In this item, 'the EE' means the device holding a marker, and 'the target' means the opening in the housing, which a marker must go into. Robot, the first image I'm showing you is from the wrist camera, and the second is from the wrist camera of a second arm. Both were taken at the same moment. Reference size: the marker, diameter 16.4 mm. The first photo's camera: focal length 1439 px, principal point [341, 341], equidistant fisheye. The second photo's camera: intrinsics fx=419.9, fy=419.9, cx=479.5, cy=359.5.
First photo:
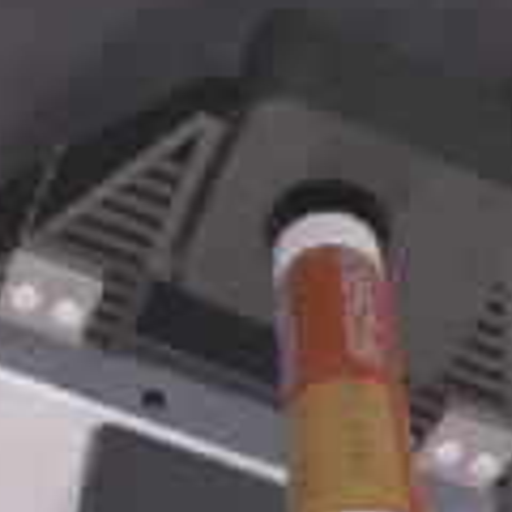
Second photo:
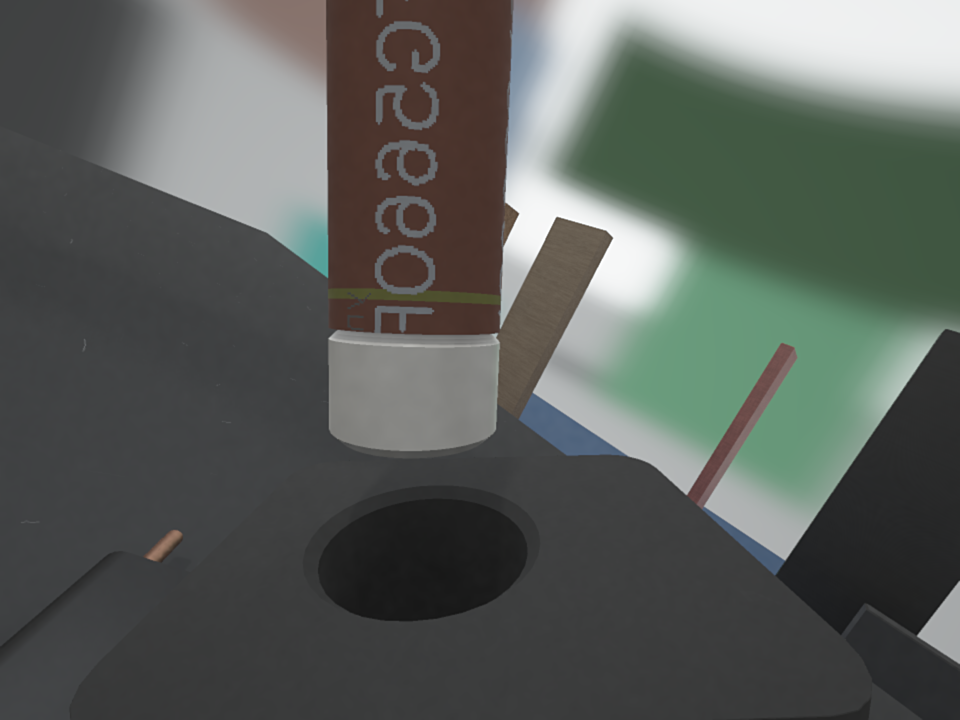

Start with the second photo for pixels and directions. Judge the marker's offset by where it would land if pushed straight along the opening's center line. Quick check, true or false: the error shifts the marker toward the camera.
False
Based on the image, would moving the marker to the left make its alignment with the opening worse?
Yes
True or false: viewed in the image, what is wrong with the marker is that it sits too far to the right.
False
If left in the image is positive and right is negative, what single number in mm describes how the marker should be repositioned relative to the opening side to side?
-0.7 mm
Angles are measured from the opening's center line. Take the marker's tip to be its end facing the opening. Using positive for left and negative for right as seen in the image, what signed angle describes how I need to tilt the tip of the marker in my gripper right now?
-3°
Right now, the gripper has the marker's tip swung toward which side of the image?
Left
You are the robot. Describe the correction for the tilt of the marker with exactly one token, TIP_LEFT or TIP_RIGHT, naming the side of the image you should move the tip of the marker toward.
TIP_RIGHT
